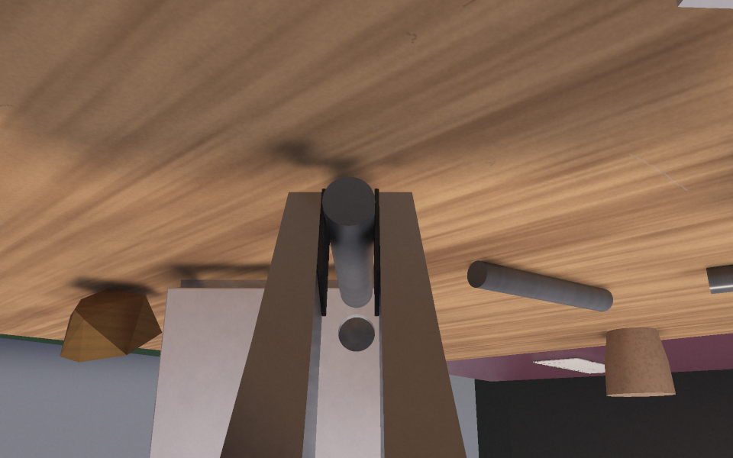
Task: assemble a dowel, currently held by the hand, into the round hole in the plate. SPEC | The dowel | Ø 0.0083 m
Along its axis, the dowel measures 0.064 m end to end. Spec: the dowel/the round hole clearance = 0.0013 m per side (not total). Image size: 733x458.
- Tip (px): [356, 292]
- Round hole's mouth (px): [356, 332]
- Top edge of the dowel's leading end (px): [356, 276]
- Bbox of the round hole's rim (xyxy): [338, 314, 374, 351]
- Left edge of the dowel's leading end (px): [340, 292]
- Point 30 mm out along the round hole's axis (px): [354, 313]
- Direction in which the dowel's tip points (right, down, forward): [0.00, 0.32, 0.95]

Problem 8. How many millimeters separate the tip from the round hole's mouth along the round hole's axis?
Hard to tell when looking along the axis: roughly 11 to 30 mm. A look from the side would help.
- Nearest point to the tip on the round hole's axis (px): [354, 316]
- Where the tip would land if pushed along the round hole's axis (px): [357, 311]
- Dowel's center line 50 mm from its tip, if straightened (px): [351, 229]

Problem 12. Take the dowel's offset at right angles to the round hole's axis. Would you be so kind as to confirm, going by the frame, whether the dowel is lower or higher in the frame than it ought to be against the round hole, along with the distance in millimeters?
Higher, 6 mm

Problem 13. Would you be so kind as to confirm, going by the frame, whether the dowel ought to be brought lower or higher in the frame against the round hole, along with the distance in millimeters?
Lower, 6 mm
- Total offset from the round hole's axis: 6 mm
